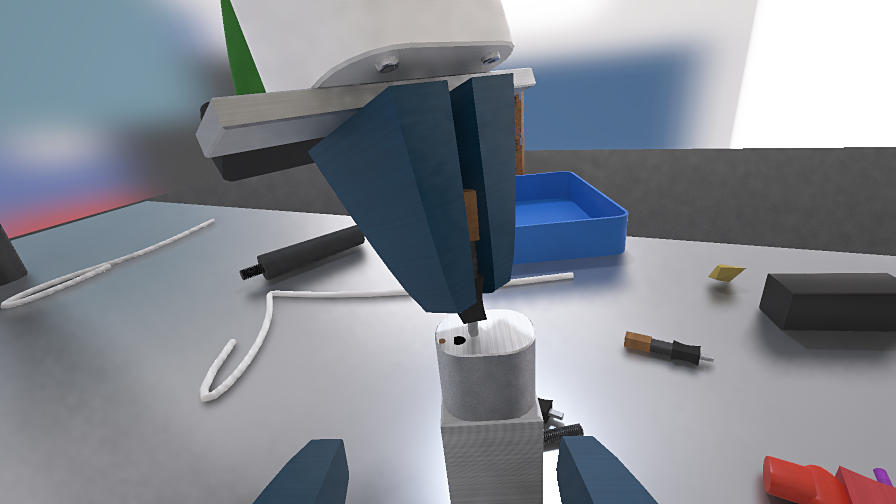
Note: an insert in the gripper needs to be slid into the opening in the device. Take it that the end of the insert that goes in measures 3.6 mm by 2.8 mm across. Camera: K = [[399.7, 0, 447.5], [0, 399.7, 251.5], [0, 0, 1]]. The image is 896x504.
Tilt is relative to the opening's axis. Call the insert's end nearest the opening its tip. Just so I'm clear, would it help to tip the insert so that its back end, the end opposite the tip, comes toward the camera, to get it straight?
Yes

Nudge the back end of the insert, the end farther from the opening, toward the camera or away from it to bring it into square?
Toward the camera

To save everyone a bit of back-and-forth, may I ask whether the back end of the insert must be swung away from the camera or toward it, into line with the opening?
Toward

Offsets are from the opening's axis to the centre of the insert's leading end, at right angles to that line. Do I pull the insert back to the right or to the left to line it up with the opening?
left

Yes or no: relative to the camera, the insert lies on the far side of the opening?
Yes

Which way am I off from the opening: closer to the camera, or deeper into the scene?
Deeper into the scene.
